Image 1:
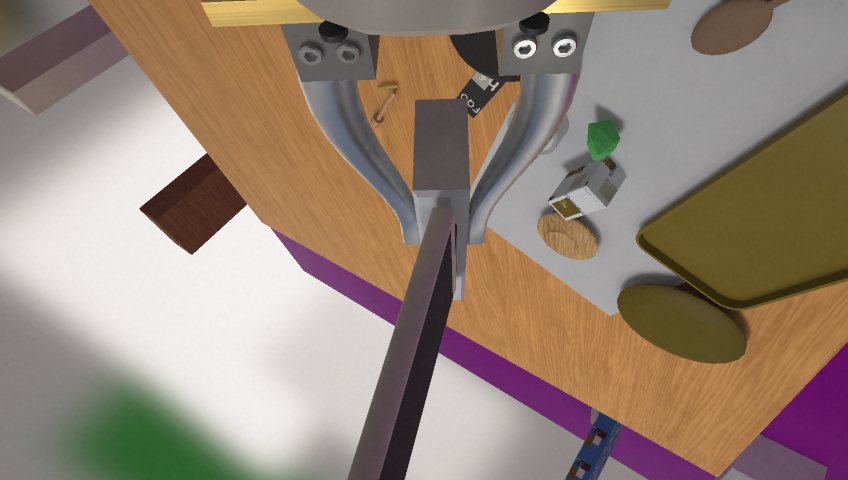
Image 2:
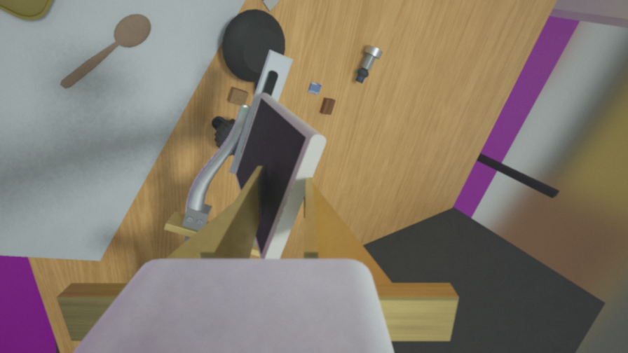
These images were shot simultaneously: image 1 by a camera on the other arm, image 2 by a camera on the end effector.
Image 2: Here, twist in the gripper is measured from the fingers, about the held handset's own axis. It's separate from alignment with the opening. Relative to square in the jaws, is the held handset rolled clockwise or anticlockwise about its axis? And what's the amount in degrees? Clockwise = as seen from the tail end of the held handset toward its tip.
Clockwise, 22 degrees
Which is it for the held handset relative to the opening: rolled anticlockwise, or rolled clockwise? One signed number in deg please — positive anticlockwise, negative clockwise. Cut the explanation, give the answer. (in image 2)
1
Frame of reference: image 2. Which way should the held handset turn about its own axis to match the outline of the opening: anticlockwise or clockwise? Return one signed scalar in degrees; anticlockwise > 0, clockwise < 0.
-1
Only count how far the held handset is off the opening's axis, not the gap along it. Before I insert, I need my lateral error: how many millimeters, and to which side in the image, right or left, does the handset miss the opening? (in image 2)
6 mm, left
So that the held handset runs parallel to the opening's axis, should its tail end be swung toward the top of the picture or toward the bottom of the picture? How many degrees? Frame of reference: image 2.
Up, 5 degrees
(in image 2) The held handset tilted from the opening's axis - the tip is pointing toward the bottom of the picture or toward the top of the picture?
Up
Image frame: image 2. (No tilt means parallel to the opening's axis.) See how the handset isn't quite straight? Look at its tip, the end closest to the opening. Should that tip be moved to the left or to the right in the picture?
Right
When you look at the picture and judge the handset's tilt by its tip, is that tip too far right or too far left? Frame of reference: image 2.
The tip is too far left.
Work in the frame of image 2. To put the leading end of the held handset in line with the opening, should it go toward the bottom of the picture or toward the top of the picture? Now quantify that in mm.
Up, 15 mm
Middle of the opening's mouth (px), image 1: (446,262)
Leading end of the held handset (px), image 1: (445,254)
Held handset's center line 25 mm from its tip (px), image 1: (427,319)
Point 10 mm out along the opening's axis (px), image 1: (446,286)
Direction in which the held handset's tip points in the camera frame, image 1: [0.27, -0.86, 0.42]
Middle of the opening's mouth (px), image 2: (259,115)
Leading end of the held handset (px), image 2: (251,136)
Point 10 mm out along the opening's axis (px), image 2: (258,117)
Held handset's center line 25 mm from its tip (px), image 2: (257,147)
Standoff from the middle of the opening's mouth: 4 mm
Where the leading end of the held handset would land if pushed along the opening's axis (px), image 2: (252,135)
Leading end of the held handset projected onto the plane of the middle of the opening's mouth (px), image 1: (445,244)
